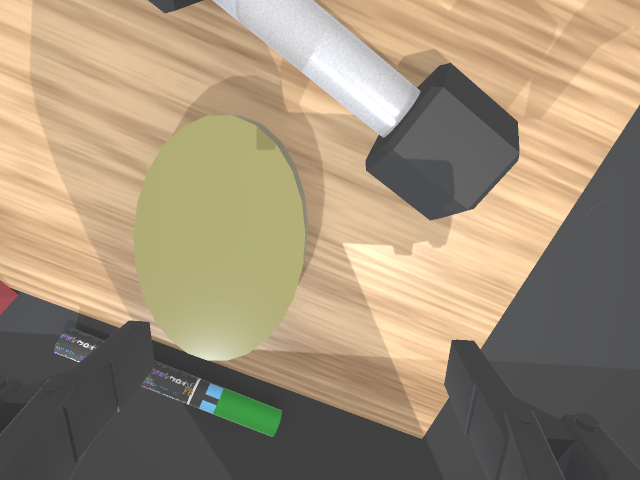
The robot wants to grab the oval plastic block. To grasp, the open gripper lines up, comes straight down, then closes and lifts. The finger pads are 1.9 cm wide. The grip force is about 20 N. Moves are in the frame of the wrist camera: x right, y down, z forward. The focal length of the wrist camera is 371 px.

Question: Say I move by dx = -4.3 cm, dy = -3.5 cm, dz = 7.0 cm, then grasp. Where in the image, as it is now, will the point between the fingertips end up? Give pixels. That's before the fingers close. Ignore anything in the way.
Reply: (227, 249)

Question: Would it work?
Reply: Yes.
